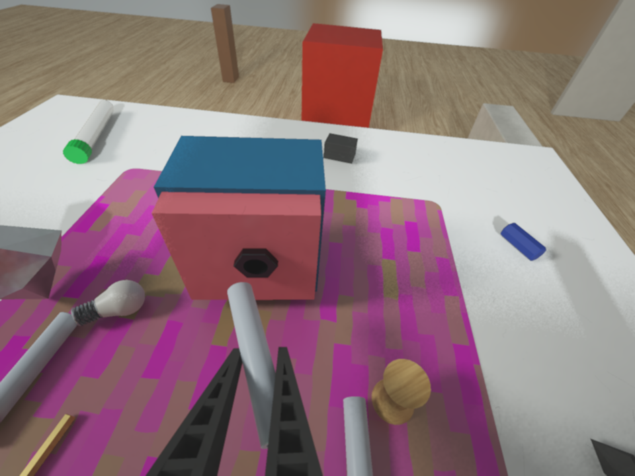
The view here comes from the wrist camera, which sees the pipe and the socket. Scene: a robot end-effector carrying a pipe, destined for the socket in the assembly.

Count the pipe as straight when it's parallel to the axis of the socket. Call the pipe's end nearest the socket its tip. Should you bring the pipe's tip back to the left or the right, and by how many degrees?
The right, 19°

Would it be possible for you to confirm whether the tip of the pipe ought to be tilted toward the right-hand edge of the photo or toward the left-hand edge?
It ought to be tilted toward the right-hand edge.

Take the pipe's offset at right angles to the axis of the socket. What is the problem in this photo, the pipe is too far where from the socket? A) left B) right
A

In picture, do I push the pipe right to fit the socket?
Yes

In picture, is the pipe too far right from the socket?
No
